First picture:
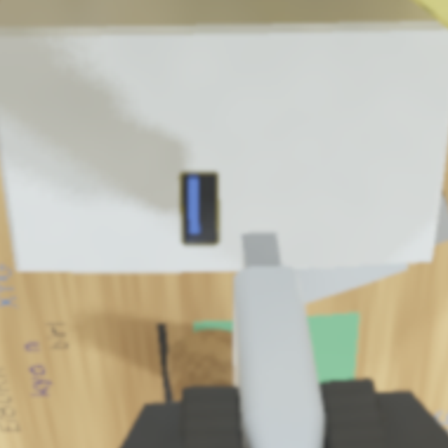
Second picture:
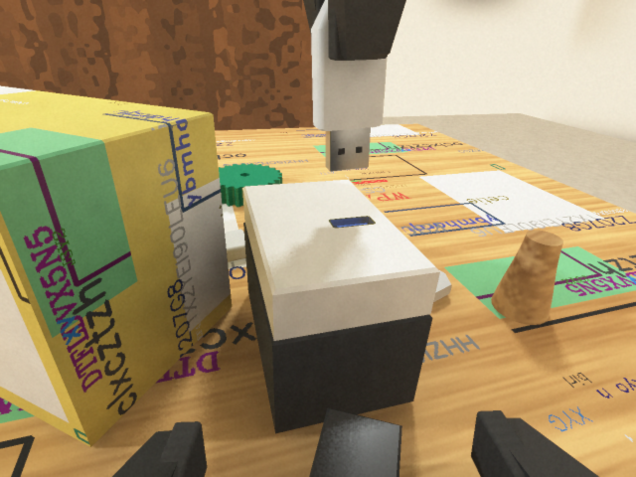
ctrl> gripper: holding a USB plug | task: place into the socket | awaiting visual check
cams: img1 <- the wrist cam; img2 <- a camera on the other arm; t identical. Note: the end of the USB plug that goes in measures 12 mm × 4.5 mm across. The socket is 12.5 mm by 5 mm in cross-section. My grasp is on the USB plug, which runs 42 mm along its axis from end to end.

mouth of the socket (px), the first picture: (199, 209)
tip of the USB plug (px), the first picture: (259, 269)
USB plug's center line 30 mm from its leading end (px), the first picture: (277, 432)
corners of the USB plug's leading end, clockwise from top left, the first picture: (241, 231), (276, 230), (275, 304), (242, 305)
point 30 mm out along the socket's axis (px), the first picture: (202, 353)
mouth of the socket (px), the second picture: (352, 221)
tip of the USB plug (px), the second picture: (347, 167)
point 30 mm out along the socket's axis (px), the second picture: (360, 116)
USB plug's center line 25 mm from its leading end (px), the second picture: (349, 75)
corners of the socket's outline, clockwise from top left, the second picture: (329, 220), (368, 216), (375, 223), (334, 227)
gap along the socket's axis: 14.1 mm
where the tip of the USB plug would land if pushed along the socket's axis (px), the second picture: (343, 211)
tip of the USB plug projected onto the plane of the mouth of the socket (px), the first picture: (252, 209)
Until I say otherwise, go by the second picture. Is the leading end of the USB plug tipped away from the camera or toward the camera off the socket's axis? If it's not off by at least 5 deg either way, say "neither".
neither
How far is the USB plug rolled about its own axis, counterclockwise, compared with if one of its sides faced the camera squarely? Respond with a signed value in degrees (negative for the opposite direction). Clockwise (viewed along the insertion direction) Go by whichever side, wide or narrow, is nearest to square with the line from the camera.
20
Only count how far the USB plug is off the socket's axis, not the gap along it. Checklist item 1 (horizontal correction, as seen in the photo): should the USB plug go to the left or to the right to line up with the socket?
Right
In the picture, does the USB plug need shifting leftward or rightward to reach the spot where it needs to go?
It needs shifting rightward.
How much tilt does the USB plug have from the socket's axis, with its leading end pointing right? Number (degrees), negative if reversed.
3
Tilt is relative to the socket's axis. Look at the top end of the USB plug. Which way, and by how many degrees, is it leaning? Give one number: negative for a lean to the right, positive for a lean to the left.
+3°
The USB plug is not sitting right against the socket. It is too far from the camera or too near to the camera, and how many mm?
Too far from the camera, by 7.1 mm.
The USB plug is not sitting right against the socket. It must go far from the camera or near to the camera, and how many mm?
Near to the camera, by 7.1 mm.
